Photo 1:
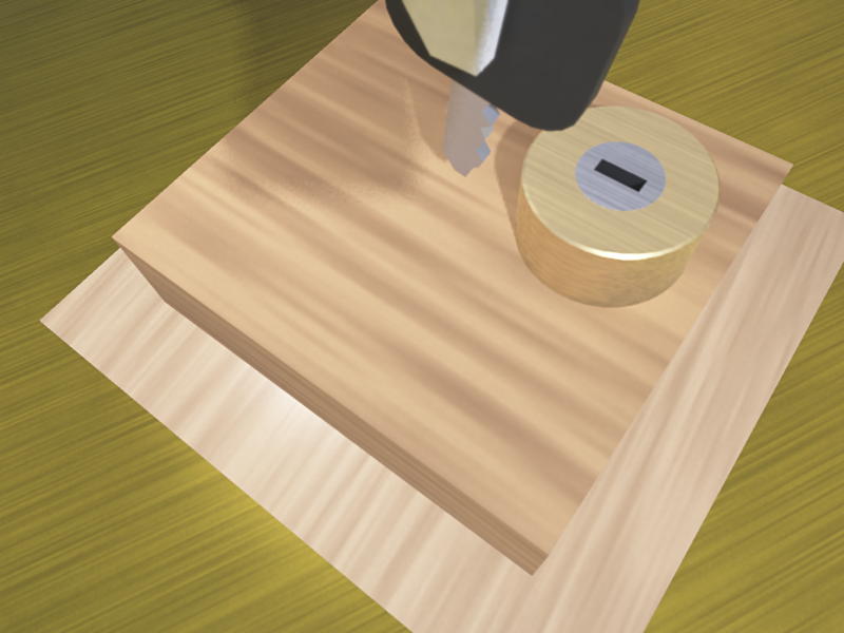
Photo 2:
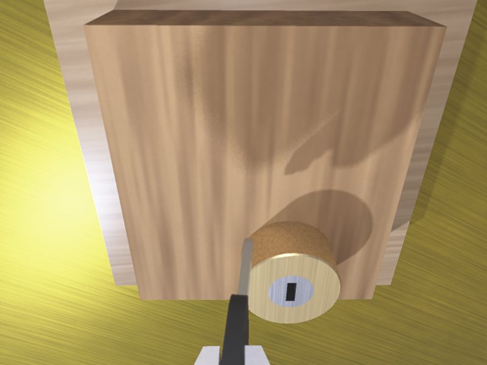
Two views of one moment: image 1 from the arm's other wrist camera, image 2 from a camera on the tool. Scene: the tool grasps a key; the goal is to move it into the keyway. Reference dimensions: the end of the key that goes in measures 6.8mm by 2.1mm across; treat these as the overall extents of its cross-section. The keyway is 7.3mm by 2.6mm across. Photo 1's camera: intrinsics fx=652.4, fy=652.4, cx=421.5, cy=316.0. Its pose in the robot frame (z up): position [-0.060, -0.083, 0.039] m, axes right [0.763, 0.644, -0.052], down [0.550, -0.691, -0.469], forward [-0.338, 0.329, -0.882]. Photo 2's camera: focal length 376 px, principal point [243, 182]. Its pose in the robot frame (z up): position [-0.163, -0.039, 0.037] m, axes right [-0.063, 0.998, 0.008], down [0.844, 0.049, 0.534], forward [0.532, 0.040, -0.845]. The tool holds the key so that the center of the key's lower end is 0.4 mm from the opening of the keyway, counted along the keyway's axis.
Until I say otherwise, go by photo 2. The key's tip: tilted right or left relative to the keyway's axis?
right
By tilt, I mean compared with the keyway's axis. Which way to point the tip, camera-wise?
Away from the camera.
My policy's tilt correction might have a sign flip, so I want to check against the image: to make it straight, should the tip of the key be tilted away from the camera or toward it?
The tip should be tilted away from the camera.
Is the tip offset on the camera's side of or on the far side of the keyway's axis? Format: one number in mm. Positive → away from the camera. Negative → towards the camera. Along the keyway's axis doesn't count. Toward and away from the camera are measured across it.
-20.4
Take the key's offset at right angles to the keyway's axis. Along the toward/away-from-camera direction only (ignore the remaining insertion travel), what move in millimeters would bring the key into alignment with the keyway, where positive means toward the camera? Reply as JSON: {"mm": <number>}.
{"mm": -20.4}
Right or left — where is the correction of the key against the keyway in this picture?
Right
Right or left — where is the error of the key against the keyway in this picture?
Left
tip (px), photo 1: [463, 168]
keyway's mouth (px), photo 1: [620, 175]
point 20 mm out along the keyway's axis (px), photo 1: [656, 63]
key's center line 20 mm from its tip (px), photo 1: [480, 82]
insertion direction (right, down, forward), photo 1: [0.05, 0.47, 0.88]
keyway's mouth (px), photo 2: [291, 291]
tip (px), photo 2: [249, 240]
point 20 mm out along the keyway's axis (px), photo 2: [300, 358]
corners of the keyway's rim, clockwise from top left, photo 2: [287, 282], [296, 282], [294, 300], [285, 300]
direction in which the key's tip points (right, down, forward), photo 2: [0.09, -0.68, 0.73]
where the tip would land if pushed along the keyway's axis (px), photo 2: [249, 239]
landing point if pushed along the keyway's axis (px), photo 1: [463, 170]
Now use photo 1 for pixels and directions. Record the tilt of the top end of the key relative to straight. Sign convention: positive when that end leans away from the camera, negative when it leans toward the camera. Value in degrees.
-10°
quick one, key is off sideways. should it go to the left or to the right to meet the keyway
to the right
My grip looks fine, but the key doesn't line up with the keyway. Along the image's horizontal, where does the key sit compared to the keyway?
To the left of it.
